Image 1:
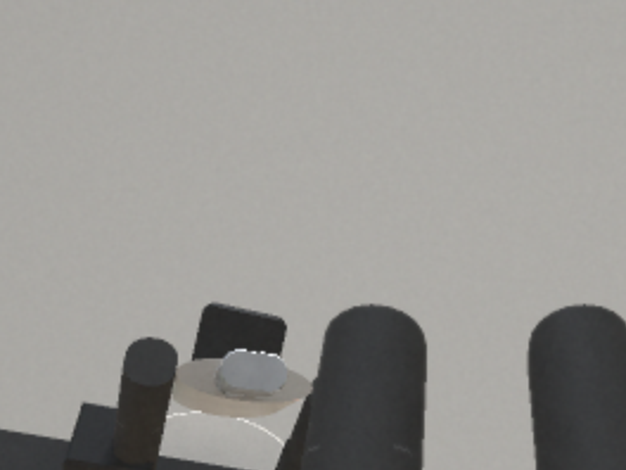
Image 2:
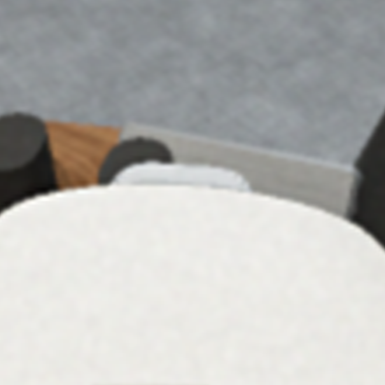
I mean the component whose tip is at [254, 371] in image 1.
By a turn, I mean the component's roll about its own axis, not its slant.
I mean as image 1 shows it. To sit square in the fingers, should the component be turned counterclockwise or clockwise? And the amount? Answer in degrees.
4° clockwise

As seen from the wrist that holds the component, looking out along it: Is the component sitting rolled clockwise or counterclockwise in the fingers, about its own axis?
Clockwise

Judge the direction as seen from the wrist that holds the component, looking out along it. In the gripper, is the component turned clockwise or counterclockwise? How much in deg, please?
4° clockwise

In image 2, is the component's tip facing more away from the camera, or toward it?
Away
